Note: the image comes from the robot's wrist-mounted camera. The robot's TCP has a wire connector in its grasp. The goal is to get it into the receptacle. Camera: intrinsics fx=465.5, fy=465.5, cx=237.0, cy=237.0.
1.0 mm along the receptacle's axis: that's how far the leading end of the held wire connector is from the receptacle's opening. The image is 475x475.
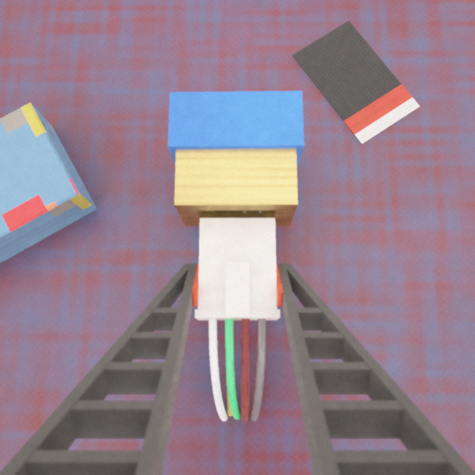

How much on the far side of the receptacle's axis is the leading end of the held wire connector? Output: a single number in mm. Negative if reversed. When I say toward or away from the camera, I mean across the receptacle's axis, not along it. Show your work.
Leading end at (237, 222), receptacle at (236, 216)
Gap along the axis ≈ 1.0 mm
Pushed straight in, it lands at (237, 219)
Its miss has a component of 3.1 px farther from the camera
Scale that way ≈ 0.95 px/mm
Offset = 3.1 / 0.95 = 3.3 mm
Answer: 3.3
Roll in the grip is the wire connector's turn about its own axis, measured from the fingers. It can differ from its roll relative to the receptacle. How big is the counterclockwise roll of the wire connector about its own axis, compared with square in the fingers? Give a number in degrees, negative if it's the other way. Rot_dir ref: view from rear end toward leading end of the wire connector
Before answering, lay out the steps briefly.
Across its leading end, its midline runs from (201, 222) to (273, 222)
Square in the fingers, that would run from (201, 222) to (273, 222)
So it's rolled about 0°
Answer: 0
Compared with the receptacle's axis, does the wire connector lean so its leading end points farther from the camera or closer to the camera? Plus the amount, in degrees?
Farther, 1°
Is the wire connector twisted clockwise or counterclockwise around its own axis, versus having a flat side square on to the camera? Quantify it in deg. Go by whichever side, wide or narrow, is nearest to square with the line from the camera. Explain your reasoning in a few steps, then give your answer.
Across its leading end, its midline runs from (201, 222) to (273, 222)
Square to the camera, that would run from (201, 222) to (273, 222)
So it's rolled about 0°
Answer: 0°
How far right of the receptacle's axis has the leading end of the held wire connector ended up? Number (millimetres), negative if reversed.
0.2
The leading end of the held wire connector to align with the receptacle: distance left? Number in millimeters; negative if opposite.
0.2
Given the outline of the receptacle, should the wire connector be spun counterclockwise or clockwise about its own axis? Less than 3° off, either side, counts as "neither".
neither
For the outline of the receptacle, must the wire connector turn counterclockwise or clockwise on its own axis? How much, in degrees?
Counterclockwise, 1°
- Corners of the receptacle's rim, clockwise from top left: (197, 210), (275, 210), (273, 221), (201, 221)
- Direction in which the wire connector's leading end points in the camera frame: [0.00, -0.97, 0.23]
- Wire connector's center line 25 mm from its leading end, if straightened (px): (237, 315)
